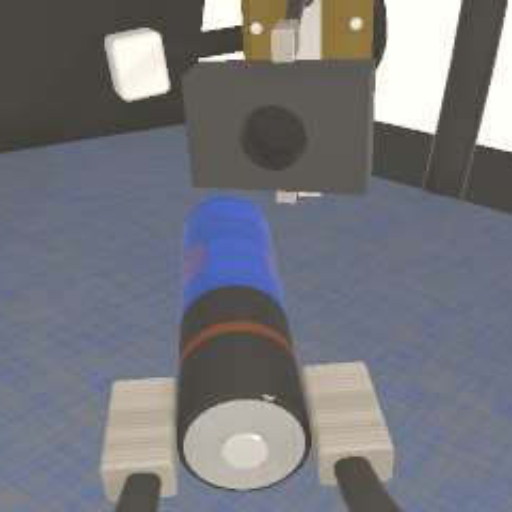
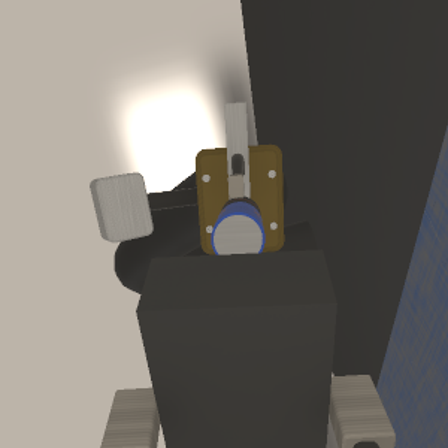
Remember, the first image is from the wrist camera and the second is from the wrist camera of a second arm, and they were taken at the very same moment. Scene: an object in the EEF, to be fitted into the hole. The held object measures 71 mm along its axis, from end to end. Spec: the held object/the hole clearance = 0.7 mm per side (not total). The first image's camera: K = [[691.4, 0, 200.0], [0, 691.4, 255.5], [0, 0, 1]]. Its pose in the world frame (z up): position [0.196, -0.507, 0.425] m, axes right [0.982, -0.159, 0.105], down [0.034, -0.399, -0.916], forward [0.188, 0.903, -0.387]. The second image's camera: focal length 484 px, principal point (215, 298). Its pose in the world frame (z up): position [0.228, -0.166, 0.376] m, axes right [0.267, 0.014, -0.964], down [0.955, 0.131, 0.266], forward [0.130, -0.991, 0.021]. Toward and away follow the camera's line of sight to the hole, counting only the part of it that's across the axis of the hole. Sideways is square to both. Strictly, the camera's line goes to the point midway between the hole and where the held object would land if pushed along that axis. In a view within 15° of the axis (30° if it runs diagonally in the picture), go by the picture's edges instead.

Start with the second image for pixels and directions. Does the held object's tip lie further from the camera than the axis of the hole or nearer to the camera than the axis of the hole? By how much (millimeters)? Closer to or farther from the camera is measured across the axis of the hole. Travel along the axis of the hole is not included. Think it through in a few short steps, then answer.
The second image: leading end at (237, 239), hole at (243, 350)
The first image: leading end at (225, 234), hole at (272, 138)
Let g be the gap along the axis, d the offset away from the second image's camera, and s the offset to the right in the second image
s ≈ -2.0 mm
In the second image it looks 42.5 mm out along the axis: 0.66 g - 0.75 d - 0.01 s = 42.5
In the first image it looks 2.0 mm across the axis (right is positive): 0.82 d + 0.57 s = 2.0
Solving: g = 68.7 mm, d = 3.8 mm
Final answer: 3.8 mm further
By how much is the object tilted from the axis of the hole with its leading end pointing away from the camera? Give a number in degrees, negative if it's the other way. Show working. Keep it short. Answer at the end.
Leading end at (237, 239)
50 mm back along its center line: (240, 221)
If it were straight, that would be at (238, 188)
The difference has a component of 30.5 px further from the camera
At about 1.94 px/mm, that's 30.5 / 1.94 = 15.7 mm
Its rear end leans asin(15.7 / 50) = 18° that way, so its leading end points nearer to the camera
Final answer: -18
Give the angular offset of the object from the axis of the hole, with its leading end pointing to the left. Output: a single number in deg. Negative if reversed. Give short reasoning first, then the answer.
Leading end at (237, 239)
50 mm back along its center line: (240, 221)
If it were straight, that would be at (238, 188)
The difference has a component of 1.4 px to the right
At about 2.09 px/mm, that's 1.4 / 2.09 = 0.7 mm
Its rear end leans asin(0.7 / 50) = 1° that way, so its leading end points to the left
Final answer: 1
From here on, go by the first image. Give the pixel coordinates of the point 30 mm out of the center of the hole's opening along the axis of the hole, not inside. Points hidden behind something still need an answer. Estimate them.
(250, 176)
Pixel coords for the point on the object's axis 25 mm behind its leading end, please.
(230, 289)
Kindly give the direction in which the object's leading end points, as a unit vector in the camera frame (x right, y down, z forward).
[-0.01, -0.50, 0.87]
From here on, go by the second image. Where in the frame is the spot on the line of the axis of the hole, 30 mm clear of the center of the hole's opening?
(243, 287)
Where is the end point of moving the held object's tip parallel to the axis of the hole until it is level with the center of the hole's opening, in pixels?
(236, 360)
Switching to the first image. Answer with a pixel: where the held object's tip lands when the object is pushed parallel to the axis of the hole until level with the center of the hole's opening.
(283, 132)
